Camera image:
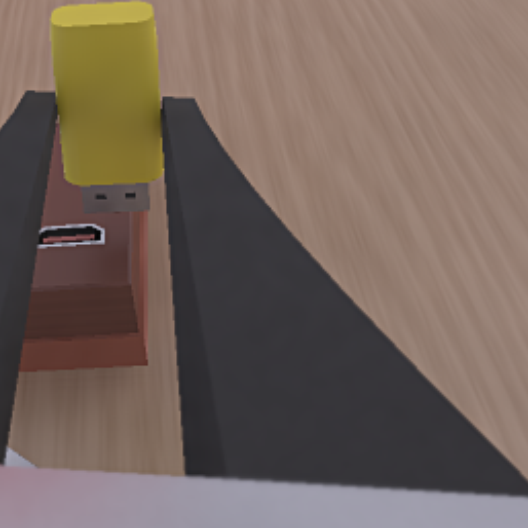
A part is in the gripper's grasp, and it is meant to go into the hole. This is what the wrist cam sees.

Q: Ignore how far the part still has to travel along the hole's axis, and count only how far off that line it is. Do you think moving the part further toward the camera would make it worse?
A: Yes
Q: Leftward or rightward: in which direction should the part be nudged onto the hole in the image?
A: Leftward
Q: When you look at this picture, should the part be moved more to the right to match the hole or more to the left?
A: left
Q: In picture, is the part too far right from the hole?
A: Yes
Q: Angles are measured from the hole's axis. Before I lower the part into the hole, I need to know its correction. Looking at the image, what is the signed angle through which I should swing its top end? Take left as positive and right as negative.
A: 4°
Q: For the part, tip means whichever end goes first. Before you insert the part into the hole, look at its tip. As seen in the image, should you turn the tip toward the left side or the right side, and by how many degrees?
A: The right side, 4 degrees
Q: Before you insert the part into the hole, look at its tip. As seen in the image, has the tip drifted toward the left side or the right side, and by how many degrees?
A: The left side, 4 degrees
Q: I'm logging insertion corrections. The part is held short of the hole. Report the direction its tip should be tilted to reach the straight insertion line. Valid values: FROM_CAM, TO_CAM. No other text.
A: FROM_CAM
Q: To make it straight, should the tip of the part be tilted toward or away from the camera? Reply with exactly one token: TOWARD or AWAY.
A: AWAY
